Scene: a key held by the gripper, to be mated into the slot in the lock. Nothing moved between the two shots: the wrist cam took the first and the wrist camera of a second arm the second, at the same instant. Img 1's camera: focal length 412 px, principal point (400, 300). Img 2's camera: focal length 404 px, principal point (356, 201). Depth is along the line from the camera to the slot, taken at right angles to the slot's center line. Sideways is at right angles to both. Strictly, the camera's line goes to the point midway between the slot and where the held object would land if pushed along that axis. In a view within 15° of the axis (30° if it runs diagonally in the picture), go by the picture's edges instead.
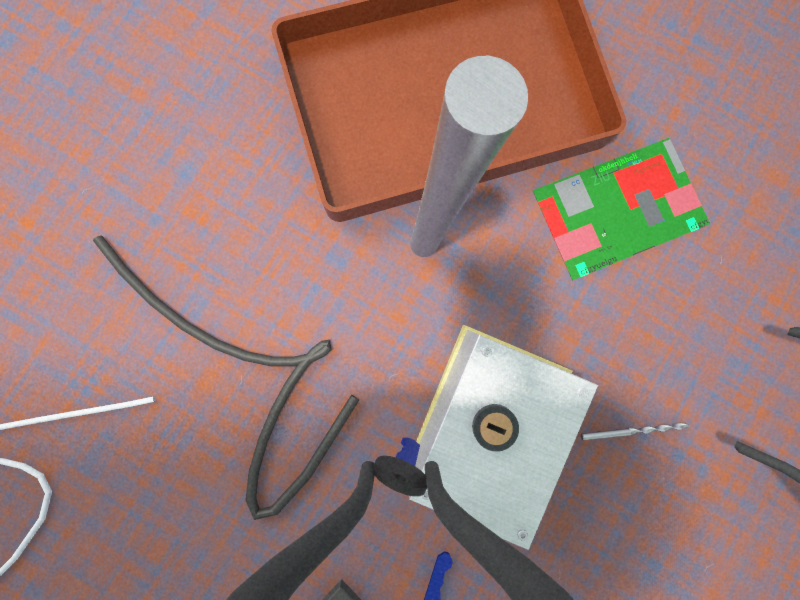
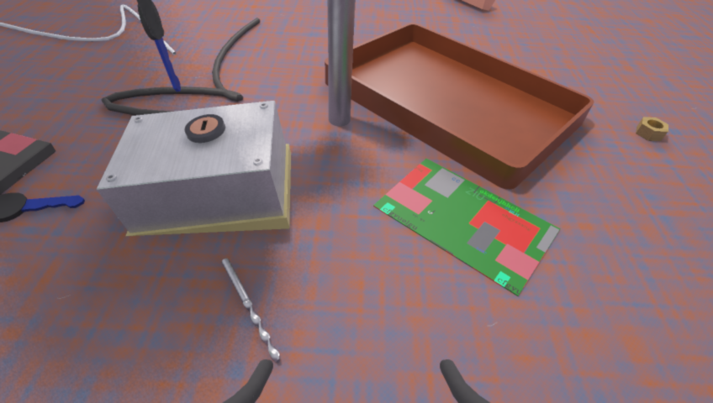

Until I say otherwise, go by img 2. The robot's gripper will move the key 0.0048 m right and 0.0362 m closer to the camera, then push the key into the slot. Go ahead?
No. Swing the key's tail end 2° left and 7° closer to the camera, pivoting on its tip. Then make that move, and slide it straight in.

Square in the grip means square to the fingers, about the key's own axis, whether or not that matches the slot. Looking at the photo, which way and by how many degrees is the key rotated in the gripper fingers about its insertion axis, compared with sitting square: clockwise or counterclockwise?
clockwise, 22°

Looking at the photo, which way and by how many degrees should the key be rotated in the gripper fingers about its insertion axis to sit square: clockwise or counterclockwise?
counterclockwise, 22°
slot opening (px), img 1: (496, 428)
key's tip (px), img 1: (411, 440)
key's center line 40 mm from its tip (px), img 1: (399, 478)
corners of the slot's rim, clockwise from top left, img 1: (488, 422), (506, 430), (504, 435), (486, 427)
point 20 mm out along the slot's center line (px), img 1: (508, 445)
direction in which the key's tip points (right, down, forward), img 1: [0.12, 0.04, 0.99]
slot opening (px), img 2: (204, 125)
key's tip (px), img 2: (178, 90)
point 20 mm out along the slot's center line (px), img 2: (189, 90)
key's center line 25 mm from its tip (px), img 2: (160, 44)
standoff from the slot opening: 0.0026 m
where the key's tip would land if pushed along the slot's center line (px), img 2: (180, 94)
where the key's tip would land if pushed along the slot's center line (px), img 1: (411, 438)
